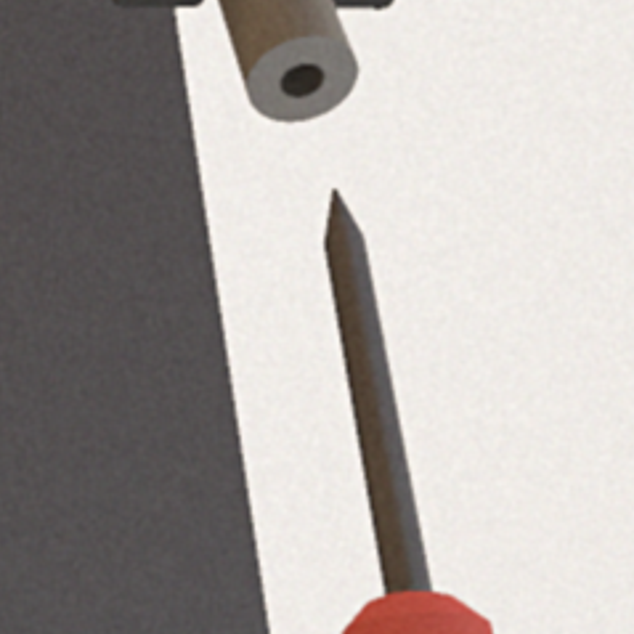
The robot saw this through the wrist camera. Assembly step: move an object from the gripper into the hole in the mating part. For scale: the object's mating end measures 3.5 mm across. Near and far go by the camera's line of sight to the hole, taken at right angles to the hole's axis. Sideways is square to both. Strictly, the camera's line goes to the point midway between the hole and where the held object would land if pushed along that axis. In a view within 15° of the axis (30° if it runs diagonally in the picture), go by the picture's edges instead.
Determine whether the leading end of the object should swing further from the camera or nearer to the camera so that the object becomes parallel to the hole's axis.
Further

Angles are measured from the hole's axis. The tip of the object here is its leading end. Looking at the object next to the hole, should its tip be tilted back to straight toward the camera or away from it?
Its tip should be tilted back away from the camera.

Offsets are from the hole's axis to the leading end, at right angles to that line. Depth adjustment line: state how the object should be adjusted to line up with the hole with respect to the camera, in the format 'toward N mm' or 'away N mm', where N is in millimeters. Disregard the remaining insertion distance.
toward 3 mm

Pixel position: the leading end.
(334, 189)

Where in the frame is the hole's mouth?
(302, 80)

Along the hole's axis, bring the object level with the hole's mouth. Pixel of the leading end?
(303, 102)

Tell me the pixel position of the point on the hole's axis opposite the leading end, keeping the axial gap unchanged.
(333, 167)

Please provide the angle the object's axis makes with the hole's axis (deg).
16

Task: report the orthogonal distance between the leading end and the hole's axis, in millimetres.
3
